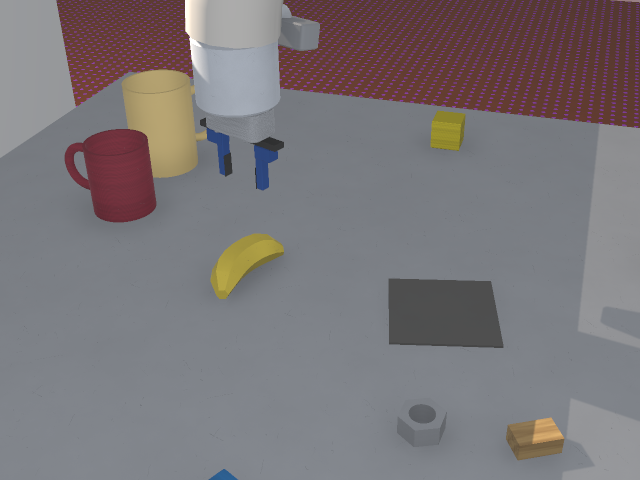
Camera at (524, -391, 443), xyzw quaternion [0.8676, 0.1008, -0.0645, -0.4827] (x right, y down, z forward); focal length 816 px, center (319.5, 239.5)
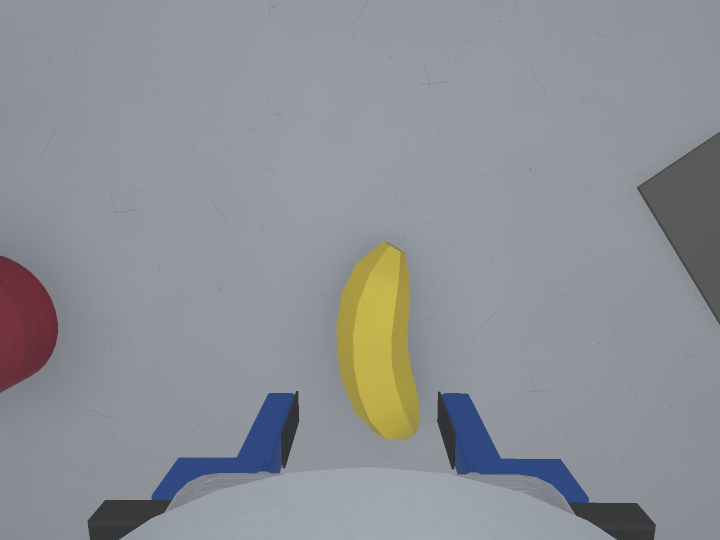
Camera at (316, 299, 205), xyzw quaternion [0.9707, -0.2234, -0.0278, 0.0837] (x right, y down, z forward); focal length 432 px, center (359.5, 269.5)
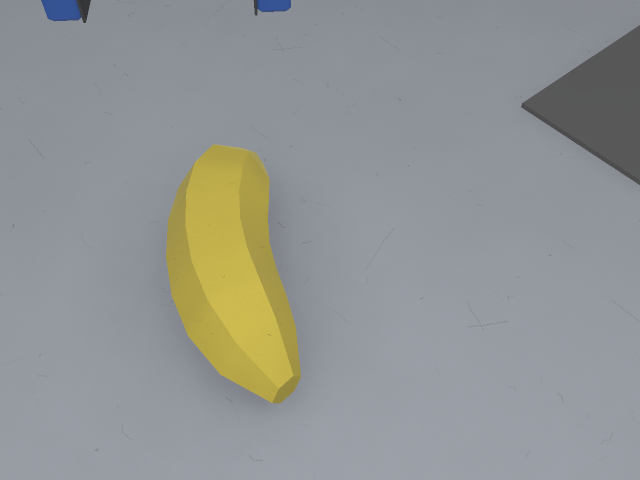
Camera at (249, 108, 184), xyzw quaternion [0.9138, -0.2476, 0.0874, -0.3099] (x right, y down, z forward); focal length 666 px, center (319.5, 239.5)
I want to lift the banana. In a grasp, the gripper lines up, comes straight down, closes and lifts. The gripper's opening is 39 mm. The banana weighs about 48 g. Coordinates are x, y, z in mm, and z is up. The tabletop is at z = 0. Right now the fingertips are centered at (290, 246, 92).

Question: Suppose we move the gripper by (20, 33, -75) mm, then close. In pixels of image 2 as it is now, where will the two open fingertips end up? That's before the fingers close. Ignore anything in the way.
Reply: (332, 241) and (422, 241)

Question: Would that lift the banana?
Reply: No.
